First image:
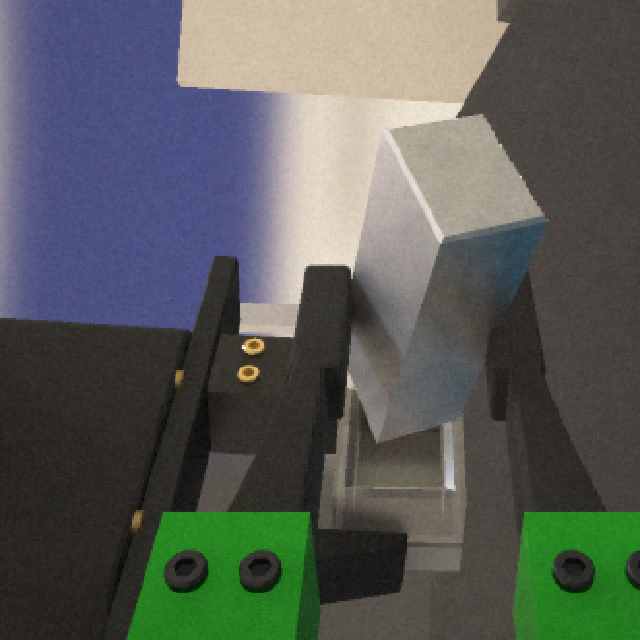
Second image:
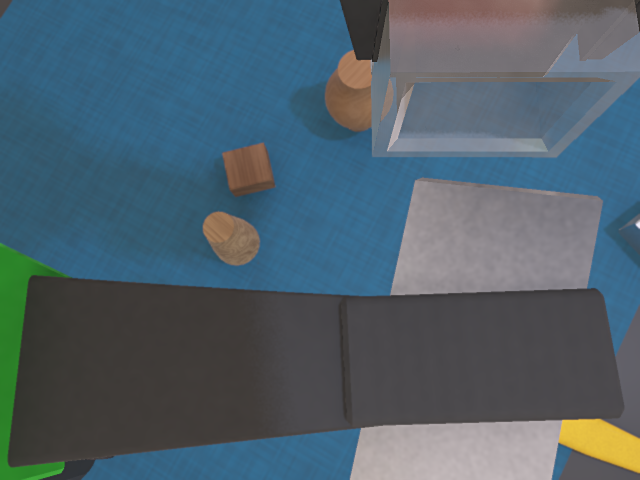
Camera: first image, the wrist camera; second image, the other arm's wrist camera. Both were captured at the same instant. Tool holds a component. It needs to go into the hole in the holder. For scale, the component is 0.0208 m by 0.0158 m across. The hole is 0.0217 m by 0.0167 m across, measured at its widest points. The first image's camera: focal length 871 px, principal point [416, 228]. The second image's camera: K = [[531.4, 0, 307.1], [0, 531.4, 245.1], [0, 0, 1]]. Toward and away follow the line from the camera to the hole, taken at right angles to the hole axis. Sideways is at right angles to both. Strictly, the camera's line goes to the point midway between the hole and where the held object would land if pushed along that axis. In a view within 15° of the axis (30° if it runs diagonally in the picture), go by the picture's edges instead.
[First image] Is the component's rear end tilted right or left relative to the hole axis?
right
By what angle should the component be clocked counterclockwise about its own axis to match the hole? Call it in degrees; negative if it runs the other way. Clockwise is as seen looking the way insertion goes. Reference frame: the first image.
-24
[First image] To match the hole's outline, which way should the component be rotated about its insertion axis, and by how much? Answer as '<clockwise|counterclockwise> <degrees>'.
clockwise 24
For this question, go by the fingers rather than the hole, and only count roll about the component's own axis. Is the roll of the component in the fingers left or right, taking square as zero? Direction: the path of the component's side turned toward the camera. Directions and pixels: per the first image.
right
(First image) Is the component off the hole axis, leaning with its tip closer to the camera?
no
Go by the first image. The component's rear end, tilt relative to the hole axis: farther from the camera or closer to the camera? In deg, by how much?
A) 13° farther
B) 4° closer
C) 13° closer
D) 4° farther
C
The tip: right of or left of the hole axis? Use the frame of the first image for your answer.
left
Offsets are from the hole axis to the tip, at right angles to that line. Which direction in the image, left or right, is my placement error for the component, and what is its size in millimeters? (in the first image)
Left, 1.0 mm
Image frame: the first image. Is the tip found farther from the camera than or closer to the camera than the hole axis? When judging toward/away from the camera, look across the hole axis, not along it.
farther
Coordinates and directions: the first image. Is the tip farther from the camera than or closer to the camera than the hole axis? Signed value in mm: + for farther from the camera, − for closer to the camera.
1.9
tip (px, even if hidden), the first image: [396, 383]
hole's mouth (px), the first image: [400, 434]
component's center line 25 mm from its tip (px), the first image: [421, 306]
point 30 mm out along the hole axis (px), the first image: [403, 318]
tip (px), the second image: [509, 202]
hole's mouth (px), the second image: [486, 121]
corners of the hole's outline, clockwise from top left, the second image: [416, 88], [597, 88], [542, 147], [398, 147]
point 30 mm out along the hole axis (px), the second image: [502, 344]
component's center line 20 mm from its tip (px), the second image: [478, 355]
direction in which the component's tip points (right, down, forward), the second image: [0.23, -0.97, 0.09]
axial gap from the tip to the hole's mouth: 11.9 mm
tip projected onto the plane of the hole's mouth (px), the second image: [502, 118]
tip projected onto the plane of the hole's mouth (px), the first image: [395, 426]
